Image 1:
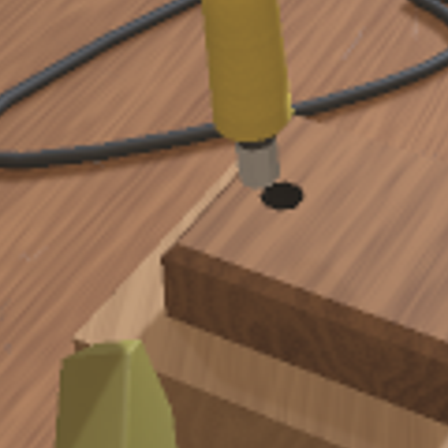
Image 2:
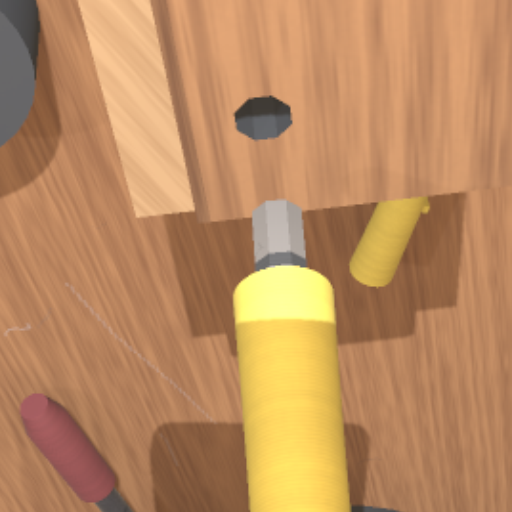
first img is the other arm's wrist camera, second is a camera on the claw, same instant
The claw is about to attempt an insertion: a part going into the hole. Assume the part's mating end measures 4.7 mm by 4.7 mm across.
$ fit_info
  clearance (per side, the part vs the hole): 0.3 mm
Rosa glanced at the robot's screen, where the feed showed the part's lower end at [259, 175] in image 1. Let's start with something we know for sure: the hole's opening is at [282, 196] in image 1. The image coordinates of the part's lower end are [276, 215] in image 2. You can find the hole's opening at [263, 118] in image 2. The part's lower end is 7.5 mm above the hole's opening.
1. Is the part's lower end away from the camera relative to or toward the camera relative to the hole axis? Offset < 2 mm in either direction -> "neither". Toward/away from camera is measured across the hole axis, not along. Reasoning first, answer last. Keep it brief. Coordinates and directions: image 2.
Image 2: tip at [276, 215], hole at [263, 118]
Image 1: tip at [259, 175], hole at [282, 196]
Let g be the gap along the axis, d the offset away from image 2's camera, and s the offset to the right in image 2
s ≈ 0.4 mm
In image 2 it looks 9.2 mm out along the axis: 0.67 g + 0.75 d = 9.2
In image 1 it looks 2.5 mm out along the axis: 0.76 g - 0.55 d - 0.34 s = 2.5
Solving: g = 7.5 mm, d = 5.6 mm
Answer: Away
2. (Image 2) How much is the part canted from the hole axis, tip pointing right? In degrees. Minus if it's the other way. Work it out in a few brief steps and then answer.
Tip at [276, 215]
20 mm back along its center line: [291, 394]
If it were straight, that would be at [293, 384]
The difference has a component of 3.7 px left
At about 11.67 px/mm, that's 3.7 / 11.67 = 0.3 mm
Its back end leans asin(0.3 / 20) = 1° that way, so its tip points right
Answer: 1
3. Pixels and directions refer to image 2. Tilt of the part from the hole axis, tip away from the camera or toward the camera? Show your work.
Tip at [276, 215]
20 mm back along its center line: [291, 394]
If it were straight, that would be at [293, 384]
The difference has a component of 11.1 px away from the camera
At about 6.83 px/mm, that's 11.1 / 6.83 = 1.6 mm
Its back end leans asin(1.6 / 20) = 5° that way, so its tip points toward the camera
Answer: Toward
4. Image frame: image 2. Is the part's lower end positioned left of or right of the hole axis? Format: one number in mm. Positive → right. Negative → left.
0.4
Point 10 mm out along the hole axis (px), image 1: [280, 133]
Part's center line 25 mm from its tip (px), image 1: [240, 9]
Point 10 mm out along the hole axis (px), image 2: [270, 192]
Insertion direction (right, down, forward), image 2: [-0.08, -0.76, 0.64]
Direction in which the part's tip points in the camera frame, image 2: [-0.07, -0.81, 0.58]
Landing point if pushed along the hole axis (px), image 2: [271, 160]
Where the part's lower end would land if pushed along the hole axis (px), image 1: [261, 223]
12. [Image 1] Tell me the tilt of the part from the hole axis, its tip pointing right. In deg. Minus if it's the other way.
3
